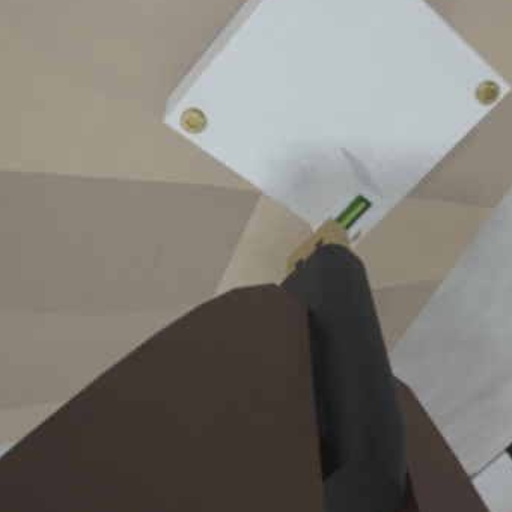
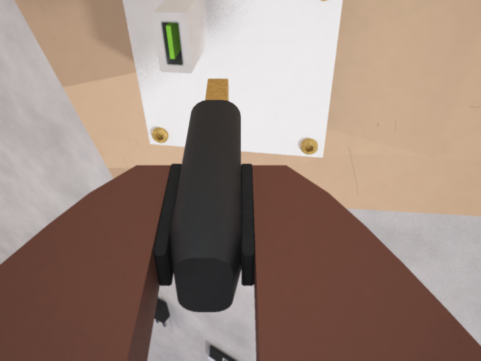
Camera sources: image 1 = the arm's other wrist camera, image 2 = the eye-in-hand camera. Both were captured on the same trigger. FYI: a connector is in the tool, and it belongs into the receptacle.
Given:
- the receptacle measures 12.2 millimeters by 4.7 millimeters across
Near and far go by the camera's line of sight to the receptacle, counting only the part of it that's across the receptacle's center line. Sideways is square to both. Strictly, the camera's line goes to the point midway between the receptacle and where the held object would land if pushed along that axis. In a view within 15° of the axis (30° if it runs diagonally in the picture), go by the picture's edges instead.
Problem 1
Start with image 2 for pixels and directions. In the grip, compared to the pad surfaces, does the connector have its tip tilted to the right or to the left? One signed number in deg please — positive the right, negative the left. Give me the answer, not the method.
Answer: 0
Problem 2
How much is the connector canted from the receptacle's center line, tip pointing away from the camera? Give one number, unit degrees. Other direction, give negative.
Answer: 5
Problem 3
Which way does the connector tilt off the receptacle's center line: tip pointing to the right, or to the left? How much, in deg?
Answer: left, 8 degrees
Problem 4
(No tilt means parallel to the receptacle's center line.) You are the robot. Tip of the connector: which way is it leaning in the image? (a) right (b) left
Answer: b
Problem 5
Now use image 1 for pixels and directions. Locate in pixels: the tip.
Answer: (316, 244)
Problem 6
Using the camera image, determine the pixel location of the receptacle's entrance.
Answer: (349, 216)
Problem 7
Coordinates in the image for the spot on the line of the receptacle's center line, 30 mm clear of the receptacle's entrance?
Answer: (385, 297)
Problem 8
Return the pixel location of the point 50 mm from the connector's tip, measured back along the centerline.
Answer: (344, 506)
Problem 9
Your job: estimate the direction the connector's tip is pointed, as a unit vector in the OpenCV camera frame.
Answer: [0.00, -0.31, 0.95]
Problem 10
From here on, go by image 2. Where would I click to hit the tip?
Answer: (218, 102)
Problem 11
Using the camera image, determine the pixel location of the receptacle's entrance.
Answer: (172, 44)
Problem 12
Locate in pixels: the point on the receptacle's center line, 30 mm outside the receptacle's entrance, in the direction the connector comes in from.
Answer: (135, 95)
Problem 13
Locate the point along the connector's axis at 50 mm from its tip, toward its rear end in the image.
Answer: (204, 286)
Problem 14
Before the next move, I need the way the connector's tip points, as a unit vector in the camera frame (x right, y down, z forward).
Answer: [0.00, -0.63, 0.78]
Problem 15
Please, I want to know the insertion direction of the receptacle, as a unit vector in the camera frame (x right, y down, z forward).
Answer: [0.16, -0.63, 0.76]
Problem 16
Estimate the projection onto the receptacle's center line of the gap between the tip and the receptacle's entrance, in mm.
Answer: 29.4 mm
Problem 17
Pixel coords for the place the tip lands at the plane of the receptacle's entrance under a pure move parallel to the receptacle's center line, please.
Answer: (240, 50)
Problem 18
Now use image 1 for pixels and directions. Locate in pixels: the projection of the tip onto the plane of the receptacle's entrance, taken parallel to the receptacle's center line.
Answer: (293, 172)
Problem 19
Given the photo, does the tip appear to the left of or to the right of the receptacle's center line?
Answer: left
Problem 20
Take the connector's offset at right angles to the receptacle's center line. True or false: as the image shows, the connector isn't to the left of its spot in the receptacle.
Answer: False
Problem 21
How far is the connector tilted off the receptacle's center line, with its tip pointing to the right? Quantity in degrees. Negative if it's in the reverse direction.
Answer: 5
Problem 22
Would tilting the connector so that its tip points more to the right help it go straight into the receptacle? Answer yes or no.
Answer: no
